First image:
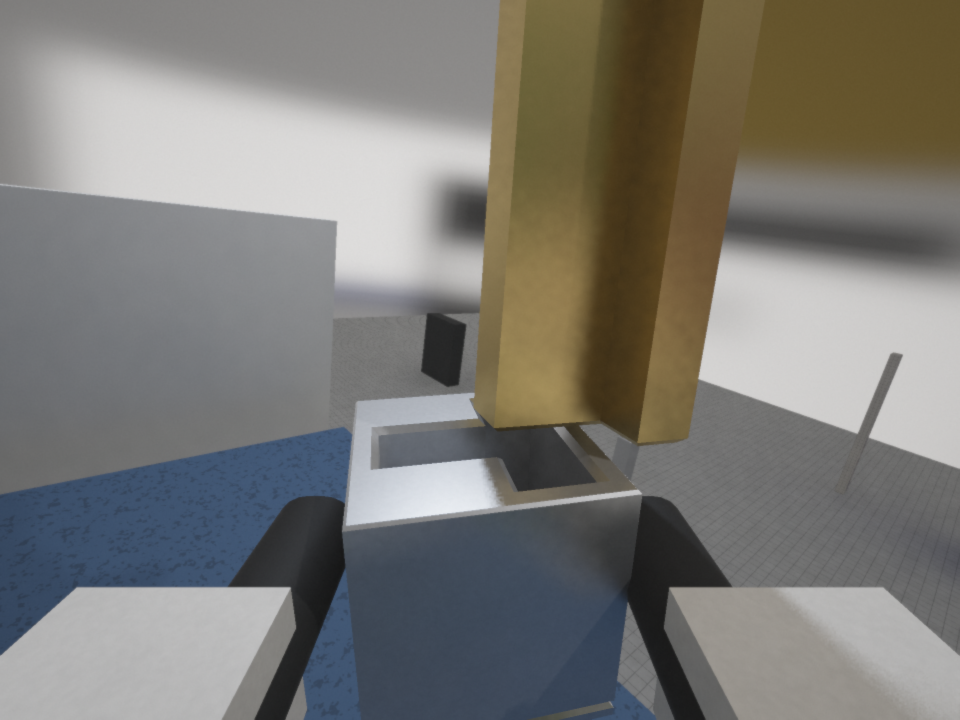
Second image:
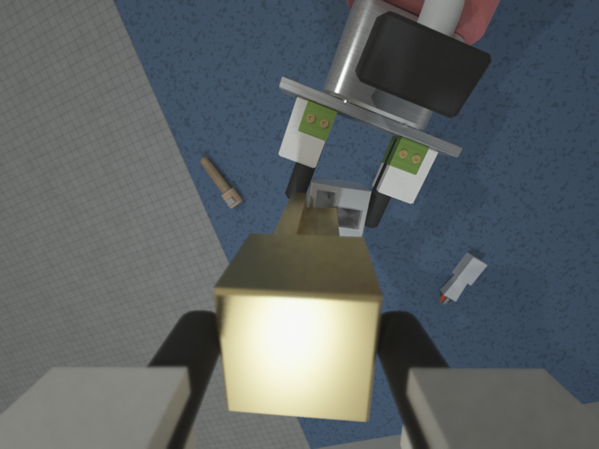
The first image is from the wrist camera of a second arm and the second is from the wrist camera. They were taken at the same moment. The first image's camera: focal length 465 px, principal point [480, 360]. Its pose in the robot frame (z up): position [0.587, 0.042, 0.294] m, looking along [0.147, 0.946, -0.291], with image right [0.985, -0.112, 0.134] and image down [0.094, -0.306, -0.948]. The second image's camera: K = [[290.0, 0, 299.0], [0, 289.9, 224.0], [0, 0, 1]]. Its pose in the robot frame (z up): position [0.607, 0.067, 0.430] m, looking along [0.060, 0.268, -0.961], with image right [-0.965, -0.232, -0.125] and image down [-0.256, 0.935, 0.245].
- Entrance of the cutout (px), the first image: [472, 437]
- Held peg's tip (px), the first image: [560, 418]
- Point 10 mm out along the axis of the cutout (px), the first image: [472, 373]
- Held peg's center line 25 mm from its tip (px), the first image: [578, 247]
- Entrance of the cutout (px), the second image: [336, 216]
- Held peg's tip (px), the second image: [314, 213]
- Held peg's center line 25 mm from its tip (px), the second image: [312, 228]
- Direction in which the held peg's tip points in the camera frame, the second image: [0.08, -0.33, 0.94]
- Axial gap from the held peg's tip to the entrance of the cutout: 1.9 mm
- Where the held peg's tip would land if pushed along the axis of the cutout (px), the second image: [314, 213]
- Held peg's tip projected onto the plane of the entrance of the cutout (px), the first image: [559, 429]

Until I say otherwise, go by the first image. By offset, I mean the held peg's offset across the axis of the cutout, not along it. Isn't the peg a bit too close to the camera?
No

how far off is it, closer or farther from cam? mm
farther, 3.9 mm

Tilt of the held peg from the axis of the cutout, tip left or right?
Left

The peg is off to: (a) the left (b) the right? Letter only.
b

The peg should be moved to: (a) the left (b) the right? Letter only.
a

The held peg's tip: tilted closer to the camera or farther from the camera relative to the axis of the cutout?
Closer

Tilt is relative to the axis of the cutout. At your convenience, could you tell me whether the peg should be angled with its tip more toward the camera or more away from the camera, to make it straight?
Away

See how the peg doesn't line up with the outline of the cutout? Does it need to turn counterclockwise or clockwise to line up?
clockwise

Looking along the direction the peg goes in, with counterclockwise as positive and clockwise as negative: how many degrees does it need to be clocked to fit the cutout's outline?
-7.7°
